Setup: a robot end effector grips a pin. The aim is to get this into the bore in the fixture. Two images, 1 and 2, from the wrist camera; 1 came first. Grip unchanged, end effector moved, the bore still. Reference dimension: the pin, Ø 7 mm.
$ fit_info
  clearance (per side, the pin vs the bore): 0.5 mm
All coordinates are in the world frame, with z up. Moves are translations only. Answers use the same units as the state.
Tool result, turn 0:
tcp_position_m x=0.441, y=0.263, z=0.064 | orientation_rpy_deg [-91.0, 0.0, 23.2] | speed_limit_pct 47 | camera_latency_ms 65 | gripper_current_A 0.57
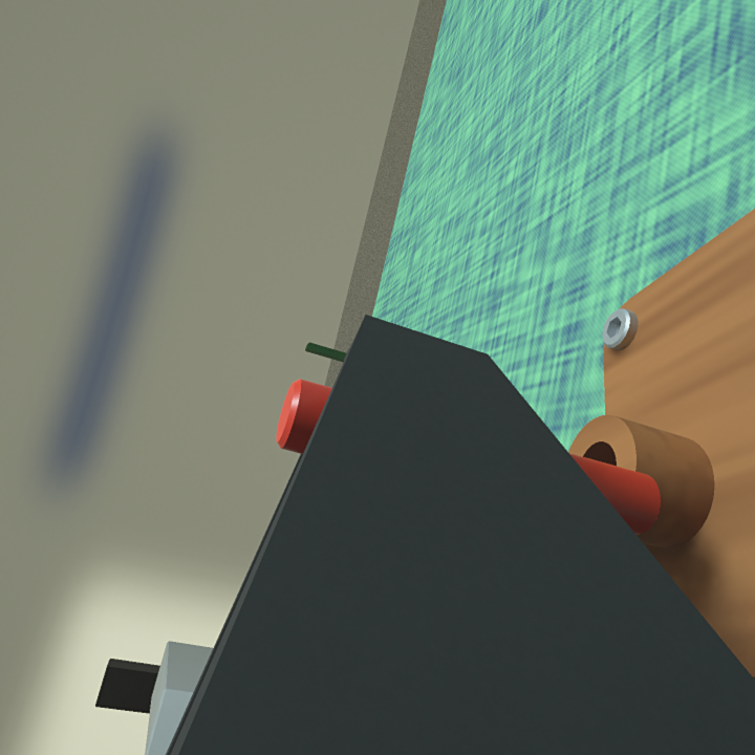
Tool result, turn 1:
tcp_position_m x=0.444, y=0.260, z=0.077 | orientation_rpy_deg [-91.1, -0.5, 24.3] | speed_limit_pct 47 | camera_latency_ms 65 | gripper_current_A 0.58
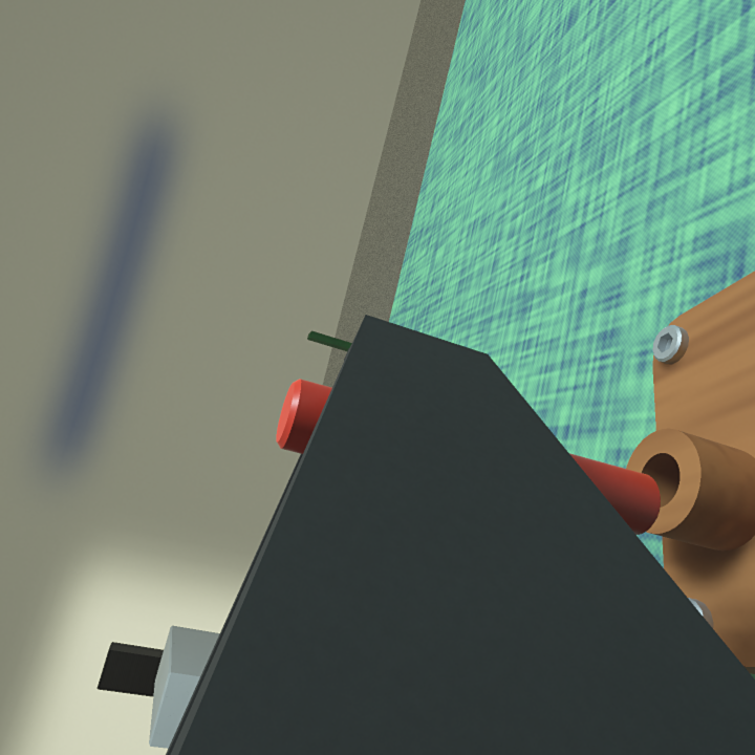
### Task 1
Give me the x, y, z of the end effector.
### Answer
x=0.444, y=0.260, z=0.077
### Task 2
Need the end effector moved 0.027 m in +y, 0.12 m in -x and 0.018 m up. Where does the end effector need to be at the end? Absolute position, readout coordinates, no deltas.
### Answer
x=0.324, y=0.287, z=0.095
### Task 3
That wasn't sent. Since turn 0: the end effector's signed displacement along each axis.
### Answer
x=0.003, y=-0.003, z=0.013
